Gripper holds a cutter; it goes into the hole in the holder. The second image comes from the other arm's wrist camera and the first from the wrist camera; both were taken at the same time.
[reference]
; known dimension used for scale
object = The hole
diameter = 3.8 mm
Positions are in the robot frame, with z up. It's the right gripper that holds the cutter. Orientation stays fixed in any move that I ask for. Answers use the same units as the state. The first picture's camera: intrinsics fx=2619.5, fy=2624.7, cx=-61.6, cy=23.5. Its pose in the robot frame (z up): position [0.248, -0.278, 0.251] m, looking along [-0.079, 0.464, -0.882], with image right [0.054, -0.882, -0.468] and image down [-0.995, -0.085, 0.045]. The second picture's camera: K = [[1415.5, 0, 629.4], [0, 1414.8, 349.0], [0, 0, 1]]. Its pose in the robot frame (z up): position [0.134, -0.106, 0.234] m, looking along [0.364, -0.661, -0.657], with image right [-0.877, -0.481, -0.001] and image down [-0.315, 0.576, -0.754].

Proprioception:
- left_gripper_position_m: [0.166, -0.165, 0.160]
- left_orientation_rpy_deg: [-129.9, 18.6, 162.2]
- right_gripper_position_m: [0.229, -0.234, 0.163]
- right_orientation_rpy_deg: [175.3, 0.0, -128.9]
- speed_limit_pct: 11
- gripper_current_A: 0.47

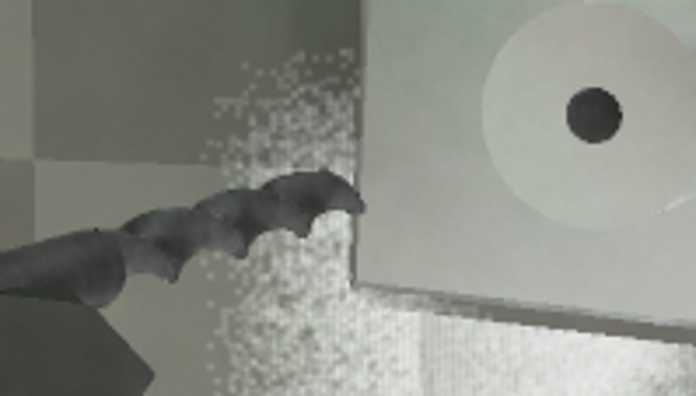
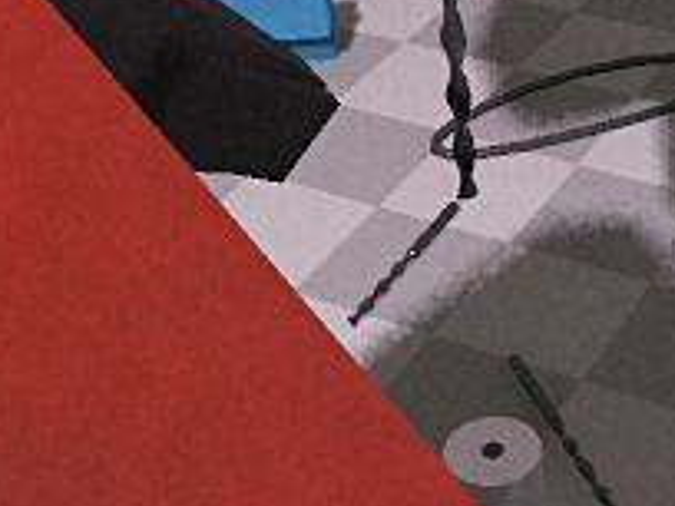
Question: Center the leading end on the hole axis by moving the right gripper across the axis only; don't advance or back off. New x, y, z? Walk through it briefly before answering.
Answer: Now at [0.229, -0.234, 0.163]
Move by [0.000, -0.001, 0.000]
x: 0.229 + 0.000 = 0.229
y: -0.234 - 0.001 = -0.235
z: 0.163 + 0.000 = 0.163
=> [0.229, -0.235, 0.163]
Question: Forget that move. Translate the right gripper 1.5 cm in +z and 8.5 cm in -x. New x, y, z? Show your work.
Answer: Now at [0.229, -0.234, 0.163]
Move by [-0.085, 0.000, 0.015]
x: 0.229 - 0.085 = 0.144
y: -0.234 + 0.000 = -0.234
z: 0.163 + 0.015 = 0.178
=> [0.144, -0.234, 0.178]
